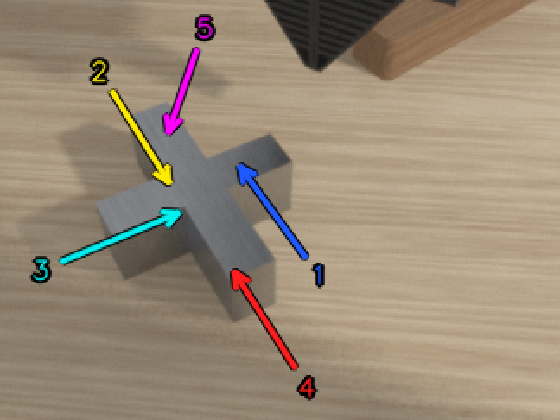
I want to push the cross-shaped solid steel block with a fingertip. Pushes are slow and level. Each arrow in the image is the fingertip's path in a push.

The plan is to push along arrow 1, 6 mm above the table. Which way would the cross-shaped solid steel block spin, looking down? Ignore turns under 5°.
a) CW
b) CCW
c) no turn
b
